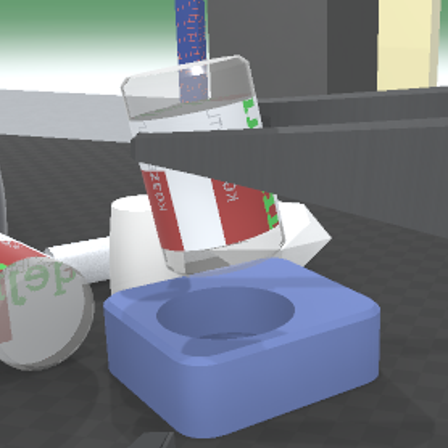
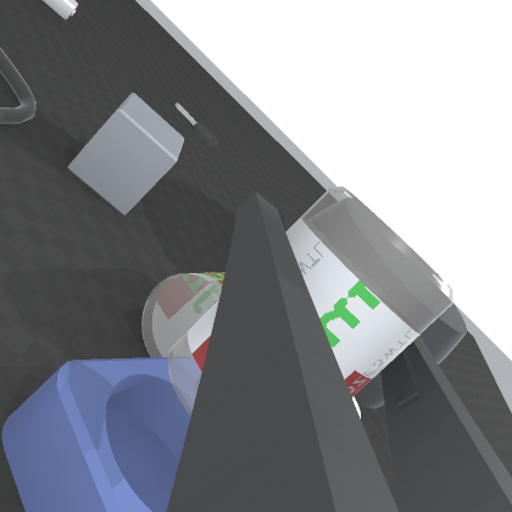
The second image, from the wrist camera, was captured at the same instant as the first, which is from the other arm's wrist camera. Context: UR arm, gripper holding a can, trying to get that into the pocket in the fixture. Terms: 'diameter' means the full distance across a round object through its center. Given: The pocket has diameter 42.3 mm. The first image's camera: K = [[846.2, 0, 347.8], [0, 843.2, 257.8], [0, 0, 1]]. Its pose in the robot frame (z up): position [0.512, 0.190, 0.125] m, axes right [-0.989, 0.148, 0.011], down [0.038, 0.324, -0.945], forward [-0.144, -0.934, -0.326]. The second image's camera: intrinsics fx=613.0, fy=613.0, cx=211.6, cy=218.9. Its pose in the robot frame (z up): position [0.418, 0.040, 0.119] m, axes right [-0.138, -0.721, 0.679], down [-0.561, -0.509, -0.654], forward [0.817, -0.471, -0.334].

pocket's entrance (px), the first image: (226, 310)
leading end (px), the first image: (227, 257)
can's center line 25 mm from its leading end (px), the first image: (208, 177)
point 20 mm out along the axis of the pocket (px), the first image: (224, 249)
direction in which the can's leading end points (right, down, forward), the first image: [0.18, 0.94, 0.29]
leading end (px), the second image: (219, 408)
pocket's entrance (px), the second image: (173, 447)
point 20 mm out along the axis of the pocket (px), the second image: (229, 402)
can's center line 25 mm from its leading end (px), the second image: (293, 336)
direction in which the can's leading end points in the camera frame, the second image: [-0.68, 0.71, 0.15]
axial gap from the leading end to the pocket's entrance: 1.78 cm
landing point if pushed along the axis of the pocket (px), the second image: (170, 448)
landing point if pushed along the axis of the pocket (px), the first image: (229, 312)
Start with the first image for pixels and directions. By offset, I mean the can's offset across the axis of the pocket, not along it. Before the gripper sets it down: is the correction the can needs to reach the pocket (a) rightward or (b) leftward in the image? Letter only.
b
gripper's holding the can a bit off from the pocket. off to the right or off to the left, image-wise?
to the right
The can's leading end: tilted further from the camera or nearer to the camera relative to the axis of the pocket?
nearer
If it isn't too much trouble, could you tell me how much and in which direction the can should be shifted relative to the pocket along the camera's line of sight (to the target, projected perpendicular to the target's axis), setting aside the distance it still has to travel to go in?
1.3 mm away from the camera
